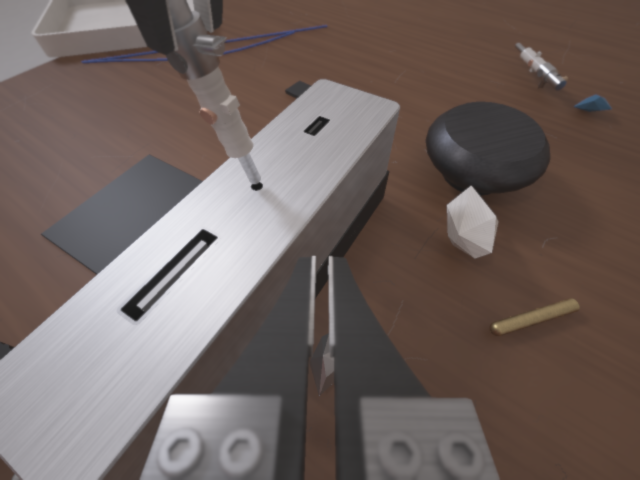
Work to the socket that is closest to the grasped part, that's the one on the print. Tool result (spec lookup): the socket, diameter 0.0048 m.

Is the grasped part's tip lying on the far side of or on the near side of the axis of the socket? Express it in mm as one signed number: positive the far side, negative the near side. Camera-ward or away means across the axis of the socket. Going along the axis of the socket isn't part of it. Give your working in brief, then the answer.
Tip at (255, 179), socket at (256, 186)
Gap along the axis ≈ 3.3 mm
Pushed straight in, it lands at (257, 186)
Its miss has a component of 0.1 px to the near side
Scale that way ≈ 1.89 px/mm
Offset = 0.1 / 1.89 = 0.1 mm
Answer: -0.1
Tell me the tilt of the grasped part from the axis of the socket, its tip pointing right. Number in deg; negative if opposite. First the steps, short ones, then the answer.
Tip at (255, 179)
50 mm back along its center line: (185, 37)
If it were straight, that would be at (221, 32)
The difference has a component of 36.8 px left
At about 4.15 px/mm, that's 36.8 / 4.15 = 8.9 mm
Its top leans asin(8.9 / 50) = 10° that way, so its tip points right
Answer: 10
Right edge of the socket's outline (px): (263, 184)
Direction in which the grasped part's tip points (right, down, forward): [0.19, 0.55, 0.81]
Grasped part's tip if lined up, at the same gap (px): (255, 179)
